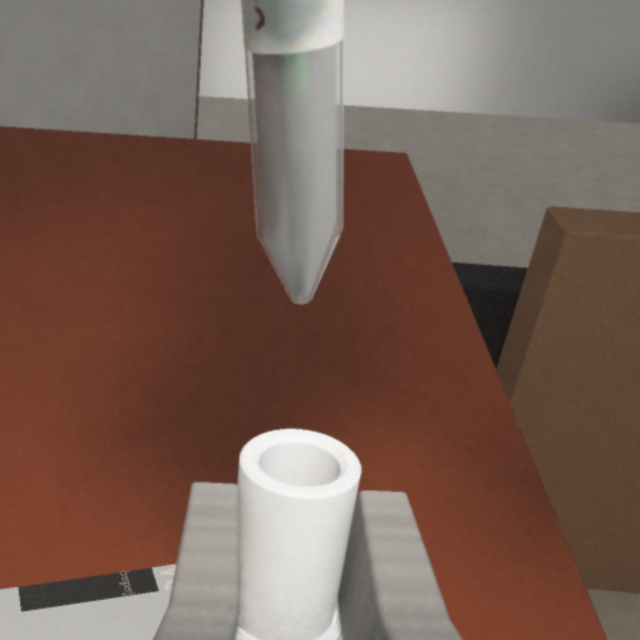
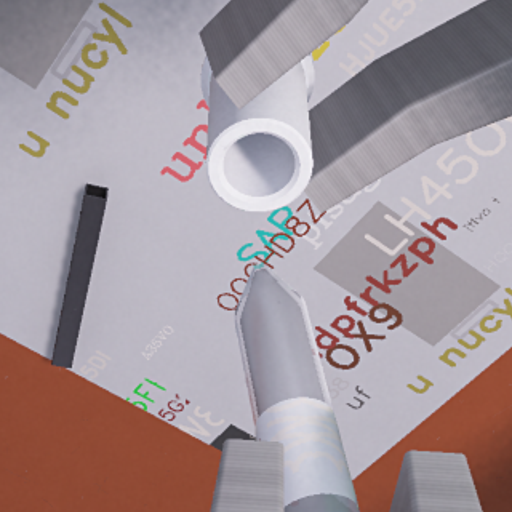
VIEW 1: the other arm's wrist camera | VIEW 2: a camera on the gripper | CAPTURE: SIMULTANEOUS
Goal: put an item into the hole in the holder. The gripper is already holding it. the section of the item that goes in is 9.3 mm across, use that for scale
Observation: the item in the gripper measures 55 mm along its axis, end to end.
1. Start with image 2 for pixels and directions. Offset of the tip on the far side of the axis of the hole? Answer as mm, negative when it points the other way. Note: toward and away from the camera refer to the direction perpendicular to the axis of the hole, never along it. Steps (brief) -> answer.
Image 2: tip at (260, 270), hole at (259, 168)
Image 1: tip at (301, 299), hole at (300, 459)
Let g be the gap along the axis, d the offset away from image 2's camera, and s the offset to the right in image 2
s ≈ -0.1 mm
In image 2 it looks 13.1 mm out along the axis: 0.52 g + 0.86 d = 13.1
In image 1 it looks 18.3 mm out along the axis: 0.84 g + 0.23 d - 0.5 s = 18.3
Solving: g = 21.0 mm, d = 2.5 mm
=> +2.5

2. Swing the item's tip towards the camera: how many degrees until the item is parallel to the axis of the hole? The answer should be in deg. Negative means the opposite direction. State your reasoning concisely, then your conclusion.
If it were straight, the item would be seen about 36° from end-on
It's seen about 42° from end-on
Its tail end leans 42 - 36 = 6° farther from the camera, so its tip points closer to the camera
=> -6

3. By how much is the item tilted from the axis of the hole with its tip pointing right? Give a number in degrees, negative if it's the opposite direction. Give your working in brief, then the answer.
Tip at (260, 270)
30 mm back along its center line: (299, 443)
If it were straight, that would be at (263, 431)
The difference has a component of 36.1 px right
At about 8.88 px/mm, that's 36.1 / 8.88 = 4.1 mm
Its tail end leans asin(4.1 / 30) = 8° that way, so its tip points left
=> -8

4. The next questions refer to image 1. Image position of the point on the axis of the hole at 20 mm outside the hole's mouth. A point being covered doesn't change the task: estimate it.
(320, 314)

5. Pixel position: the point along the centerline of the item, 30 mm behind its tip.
(292, 8)

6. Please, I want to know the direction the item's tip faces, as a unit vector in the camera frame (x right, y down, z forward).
[0.12, 0.79, 0.60]

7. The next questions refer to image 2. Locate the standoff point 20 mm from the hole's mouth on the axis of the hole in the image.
(260, 249)

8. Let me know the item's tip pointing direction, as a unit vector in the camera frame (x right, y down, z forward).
[-0.09, -0.76, 0.64]

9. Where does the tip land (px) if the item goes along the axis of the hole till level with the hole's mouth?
(258, 184)

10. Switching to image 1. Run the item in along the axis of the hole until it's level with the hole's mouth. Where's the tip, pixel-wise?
(282, 452)
